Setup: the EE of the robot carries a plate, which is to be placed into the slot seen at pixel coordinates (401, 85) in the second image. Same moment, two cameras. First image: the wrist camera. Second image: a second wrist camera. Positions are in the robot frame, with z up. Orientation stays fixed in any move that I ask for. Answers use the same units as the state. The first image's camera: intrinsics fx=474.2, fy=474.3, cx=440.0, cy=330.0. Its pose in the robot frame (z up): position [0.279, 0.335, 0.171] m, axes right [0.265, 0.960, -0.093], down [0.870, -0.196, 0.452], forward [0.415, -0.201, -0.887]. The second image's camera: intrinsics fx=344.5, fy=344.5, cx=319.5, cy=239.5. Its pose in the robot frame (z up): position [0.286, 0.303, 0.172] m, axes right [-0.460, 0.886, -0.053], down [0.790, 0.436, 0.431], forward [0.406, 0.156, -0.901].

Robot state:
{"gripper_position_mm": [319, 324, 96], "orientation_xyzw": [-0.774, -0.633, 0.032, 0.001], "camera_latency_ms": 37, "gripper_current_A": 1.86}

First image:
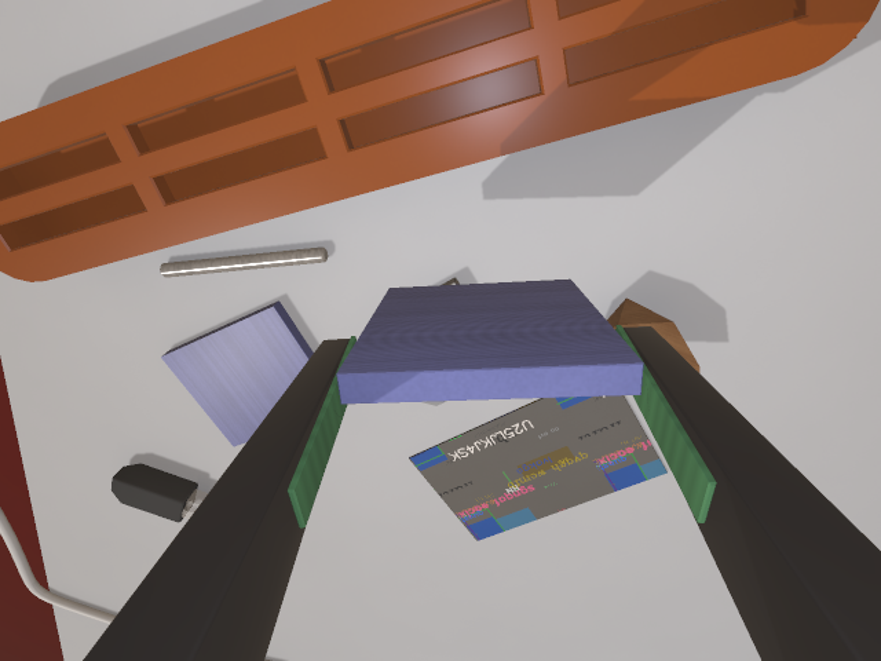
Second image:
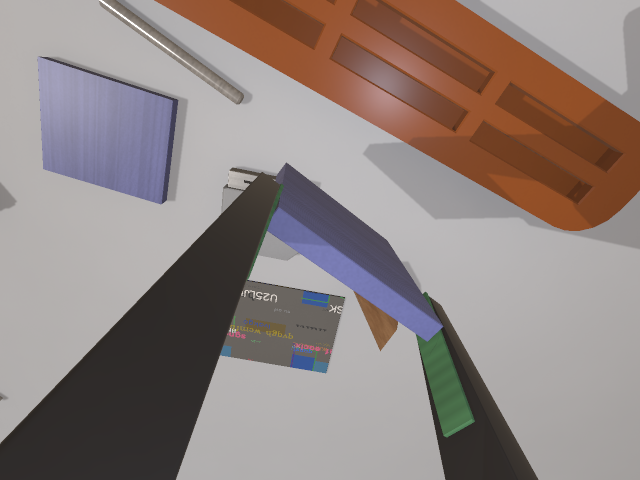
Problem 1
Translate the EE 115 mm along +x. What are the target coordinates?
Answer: [434, 324, 96]
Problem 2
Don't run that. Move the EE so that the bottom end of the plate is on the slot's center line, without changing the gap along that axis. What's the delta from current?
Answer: [-44, 0, 0]
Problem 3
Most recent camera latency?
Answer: 37 ms
